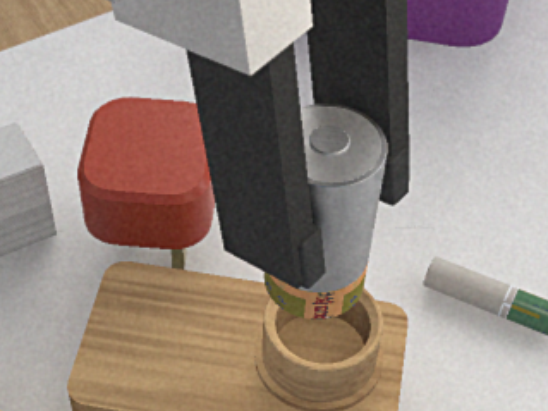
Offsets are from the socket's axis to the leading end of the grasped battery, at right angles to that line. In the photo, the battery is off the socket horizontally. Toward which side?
The left side
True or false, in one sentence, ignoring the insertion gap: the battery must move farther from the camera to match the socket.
True, it must move farther from the camera.
